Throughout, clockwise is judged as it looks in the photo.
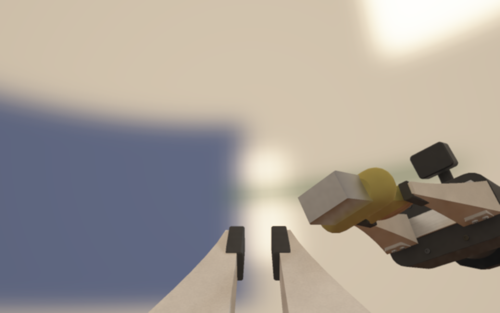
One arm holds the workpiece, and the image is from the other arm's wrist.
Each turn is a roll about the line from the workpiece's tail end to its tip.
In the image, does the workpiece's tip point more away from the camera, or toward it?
toward
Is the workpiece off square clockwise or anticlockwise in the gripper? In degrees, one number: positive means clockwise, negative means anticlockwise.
-7.0
